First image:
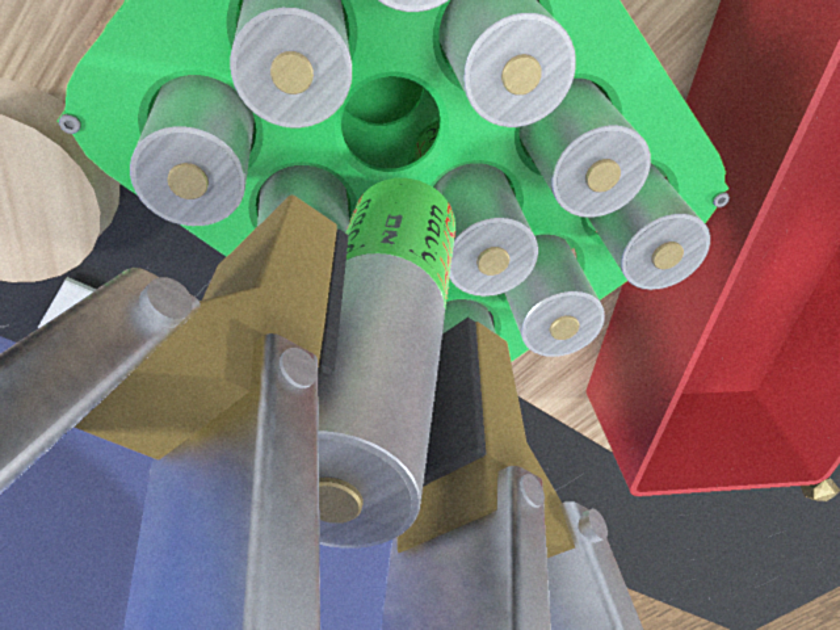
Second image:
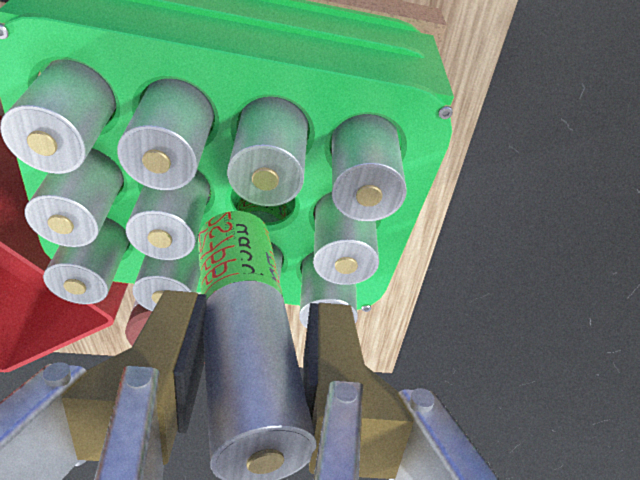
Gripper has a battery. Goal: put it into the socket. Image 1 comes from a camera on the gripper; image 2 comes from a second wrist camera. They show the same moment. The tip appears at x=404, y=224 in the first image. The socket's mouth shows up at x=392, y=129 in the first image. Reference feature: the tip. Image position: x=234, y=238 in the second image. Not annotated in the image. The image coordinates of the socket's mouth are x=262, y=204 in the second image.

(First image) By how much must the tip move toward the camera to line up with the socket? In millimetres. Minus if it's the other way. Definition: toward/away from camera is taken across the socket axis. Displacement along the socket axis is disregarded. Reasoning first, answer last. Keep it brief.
The first image: tip at x=404, y=224, socket at x=392, y=129
The second image: tip at x=234, y=238, socket at x=262, y=204
Let g be the gap along the axis, d the offset away from the first image's camera, and s the offset to the right in the first image
s ≈ -2.2 mm
In the first image it looks 18.8 mm out along the axis: 0.42 g + 0.91 d + 0.02 s = 18.8
In the second image it looks 11.5 mm out along the axis: 0.65 g - 0.38 d + 0.65 s = 11.5
Solving: g = 25.2 mm, d = 9.1 mm
So: 9.1
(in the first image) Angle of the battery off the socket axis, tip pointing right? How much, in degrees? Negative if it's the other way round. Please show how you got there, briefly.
Tip at x=404, y=224
50 mm back along its center line: x=362, y=386
If it were straight, that would be at x=444, y=403
The difference has a component of 75.0 px left
At about 6.84 px/mm, that's 75.0 / 6.84 = 11.0 mm
Its back end leans asin(11.0 / 50) = 13° that way, so its tip points right
So: 13
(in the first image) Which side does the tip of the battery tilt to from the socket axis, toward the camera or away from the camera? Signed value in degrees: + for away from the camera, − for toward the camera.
7
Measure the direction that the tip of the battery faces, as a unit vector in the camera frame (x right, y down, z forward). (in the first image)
[0.10, -0.57, 0.81]
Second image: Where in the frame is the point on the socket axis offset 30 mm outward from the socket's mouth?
x=252, y=268
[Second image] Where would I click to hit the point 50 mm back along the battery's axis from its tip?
x=253, y=375
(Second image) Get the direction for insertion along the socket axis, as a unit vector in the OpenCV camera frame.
[0.02, -0.70, 0.72]
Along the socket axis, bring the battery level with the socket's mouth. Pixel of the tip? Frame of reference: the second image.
x=244, y=186
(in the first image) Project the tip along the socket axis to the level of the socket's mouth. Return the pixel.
x=391, y=167
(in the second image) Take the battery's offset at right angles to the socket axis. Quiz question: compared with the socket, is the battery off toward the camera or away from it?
Toward it
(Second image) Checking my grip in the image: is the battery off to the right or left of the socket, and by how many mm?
Left, 7.0 mm
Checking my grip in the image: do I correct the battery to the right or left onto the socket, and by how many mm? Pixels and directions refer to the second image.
Right, 7.0 mm
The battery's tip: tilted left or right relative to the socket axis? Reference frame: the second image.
left
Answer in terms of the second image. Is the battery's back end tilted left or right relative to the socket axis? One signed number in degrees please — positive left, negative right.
-12
